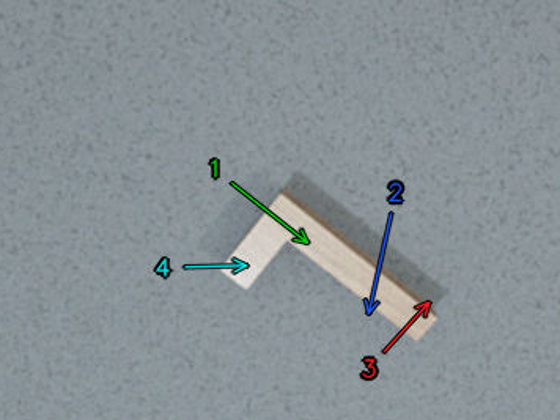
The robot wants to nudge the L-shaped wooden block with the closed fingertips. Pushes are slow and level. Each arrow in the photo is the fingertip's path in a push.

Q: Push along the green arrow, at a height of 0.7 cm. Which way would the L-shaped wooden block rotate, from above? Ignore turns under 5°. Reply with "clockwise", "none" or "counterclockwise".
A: none
